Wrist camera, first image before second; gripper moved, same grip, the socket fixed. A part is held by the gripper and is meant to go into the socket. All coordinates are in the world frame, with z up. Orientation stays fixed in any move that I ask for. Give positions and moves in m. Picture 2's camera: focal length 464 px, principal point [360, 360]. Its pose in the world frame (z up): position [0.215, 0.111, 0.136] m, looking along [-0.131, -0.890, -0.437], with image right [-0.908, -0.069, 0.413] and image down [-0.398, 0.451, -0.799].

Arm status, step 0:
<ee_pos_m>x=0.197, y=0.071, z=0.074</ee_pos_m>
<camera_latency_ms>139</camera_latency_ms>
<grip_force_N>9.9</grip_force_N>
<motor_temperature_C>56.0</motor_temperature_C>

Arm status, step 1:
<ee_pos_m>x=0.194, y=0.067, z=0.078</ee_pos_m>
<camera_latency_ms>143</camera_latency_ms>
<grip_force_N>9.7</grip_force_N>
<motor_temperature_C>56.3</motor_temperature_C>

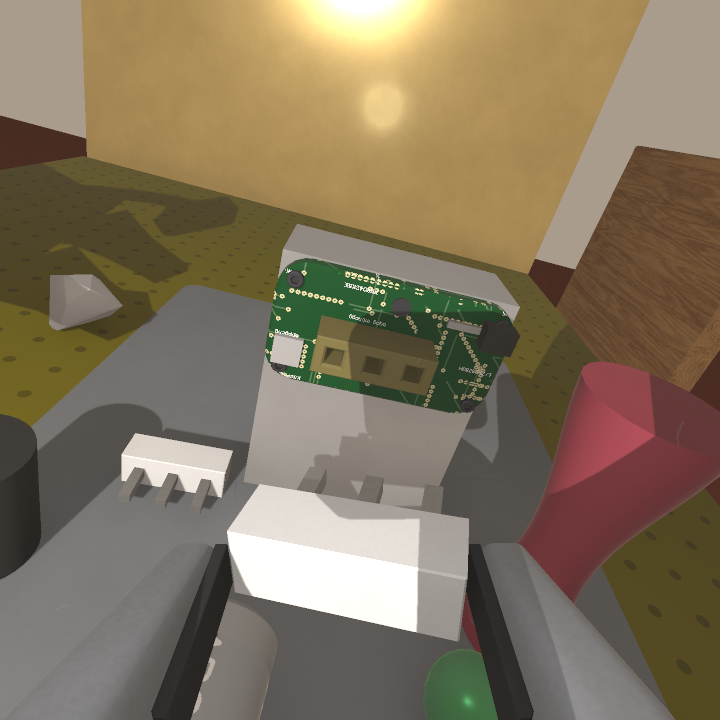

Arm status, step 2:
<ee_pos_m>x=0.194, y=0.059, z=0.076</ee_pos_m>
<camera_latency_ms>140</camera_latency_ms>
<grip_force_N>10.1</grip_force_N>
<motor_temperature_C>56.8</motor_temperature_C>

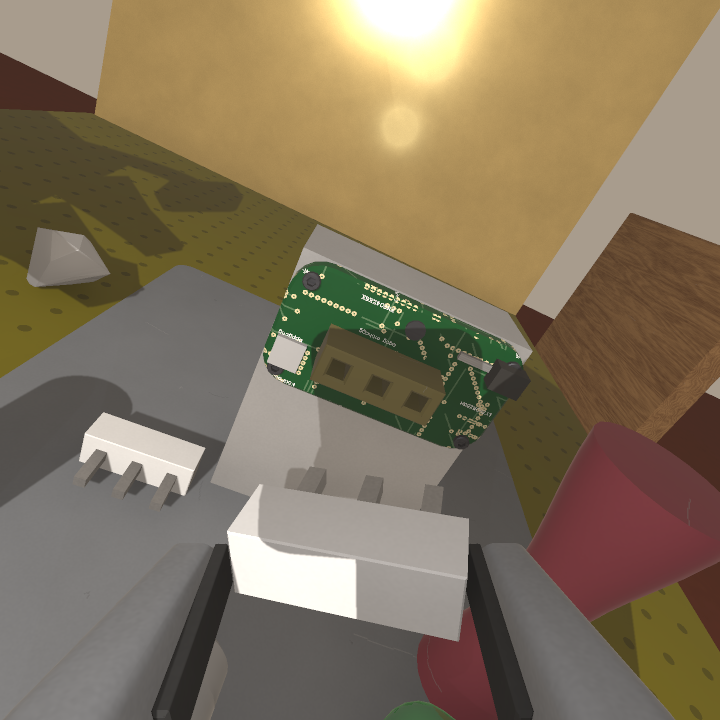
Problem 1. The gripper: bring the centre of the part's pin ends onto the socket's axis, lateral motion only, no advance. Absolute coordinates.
x=0.194, y=0.059, z=0.076

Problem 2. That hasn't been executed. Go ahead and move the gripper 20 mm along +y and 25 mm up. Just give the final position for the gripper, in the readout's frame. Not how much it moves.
x=0.194, y=0.079, z=0.101

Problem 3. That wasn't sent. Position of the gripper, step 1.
x=0.194, y=0.067, z=0.078
